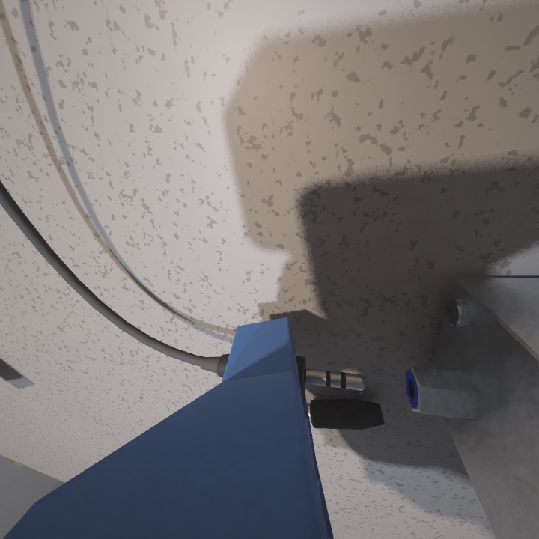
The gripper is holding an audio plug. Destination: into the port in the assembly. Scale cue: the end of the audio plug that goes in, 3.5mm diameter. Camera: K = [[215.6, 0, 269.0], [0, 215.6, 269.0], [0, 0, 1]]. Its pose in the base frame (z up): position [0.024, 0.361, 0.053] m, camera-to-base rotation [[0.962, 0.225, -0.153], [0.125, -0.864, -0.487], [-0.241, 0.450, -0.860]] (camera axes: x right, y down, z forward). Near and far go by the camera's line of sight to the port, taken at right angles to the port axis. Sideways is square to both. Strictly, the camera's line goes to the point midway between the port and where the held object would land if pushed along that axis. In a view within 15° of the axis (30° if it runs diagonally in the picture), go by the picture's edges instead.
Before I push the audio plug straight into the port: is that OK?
Yes. It's lined up and straight, so push it straight in.
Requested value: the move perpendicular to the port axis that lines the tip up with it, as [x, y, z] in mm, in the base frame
[0.0, 0.0, 0.1]
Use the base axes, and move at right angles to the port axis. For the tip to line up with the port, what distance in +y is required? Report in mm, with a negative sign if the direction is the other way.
0.0
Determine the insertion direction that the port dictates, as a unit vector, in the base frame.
[0.97, 0.26, 0.00]
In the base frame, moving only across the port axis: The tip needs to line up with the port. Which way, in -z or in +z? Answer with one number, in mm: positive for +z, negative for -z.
0.1
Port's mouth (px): [411, 388]
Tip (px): [364, 382]
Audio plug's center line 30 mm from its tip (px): [245, 368]
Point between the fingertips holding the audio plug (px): [273, 358]
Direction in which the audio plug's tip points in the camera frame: [0.96, -0.01, -0.27]
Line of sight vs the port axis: 74.2°
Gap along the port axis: 9.7 mm
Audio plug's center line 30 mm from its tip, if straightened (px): [245, 367]
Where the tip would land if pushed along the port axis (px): [411, 388]
